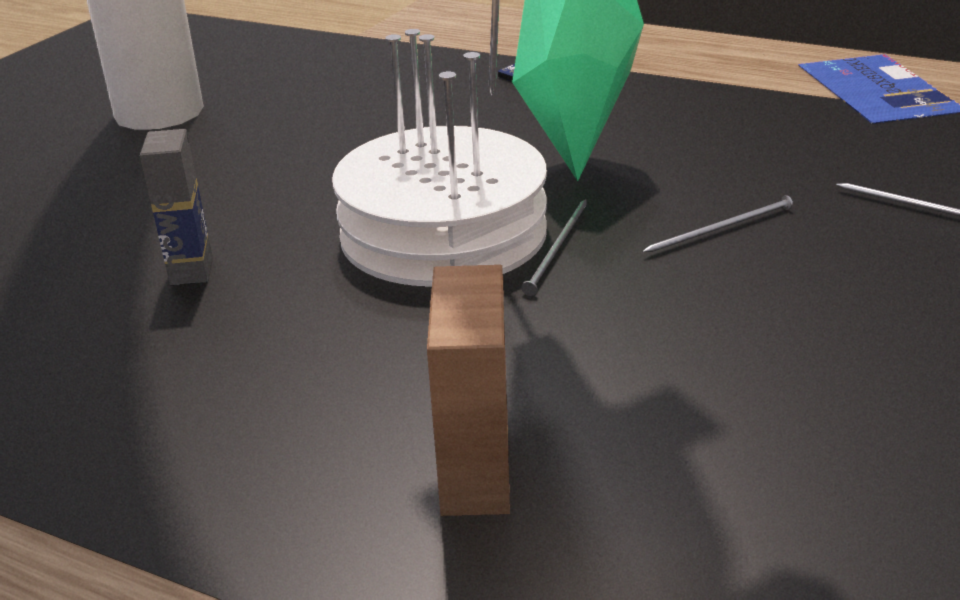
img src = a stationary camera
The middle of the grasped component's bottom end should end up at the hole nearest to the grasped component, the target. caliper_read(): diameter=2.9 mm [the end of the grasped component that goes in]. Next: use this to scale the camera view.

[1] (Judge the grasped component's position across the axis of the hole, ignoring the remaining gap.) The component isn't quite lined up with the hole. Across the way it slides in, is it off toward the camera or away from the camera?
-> toward

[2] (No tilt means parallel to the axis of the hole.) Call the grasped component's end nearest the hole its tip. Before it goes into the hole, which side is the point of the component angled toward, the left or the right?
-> It's angled toward the left.

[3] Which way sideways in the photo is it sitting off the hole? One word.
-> right

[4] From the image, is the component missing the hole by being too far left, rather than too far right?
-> No
